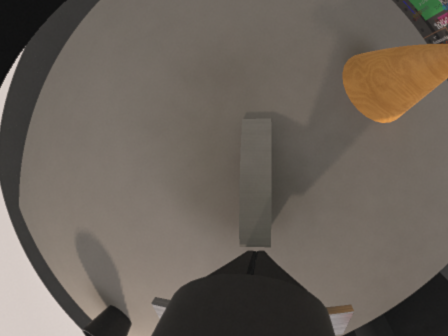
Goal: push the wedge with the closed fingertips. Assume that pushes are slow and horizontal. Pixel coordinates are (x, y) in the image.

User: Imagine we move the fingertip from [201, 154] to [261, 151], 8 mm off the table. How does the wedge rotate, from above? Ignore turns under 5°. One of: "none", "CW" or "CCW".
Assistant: CW

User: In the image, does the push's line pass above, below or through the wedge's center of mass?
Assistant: Above it

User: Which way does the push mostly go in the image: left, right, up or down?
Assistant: right
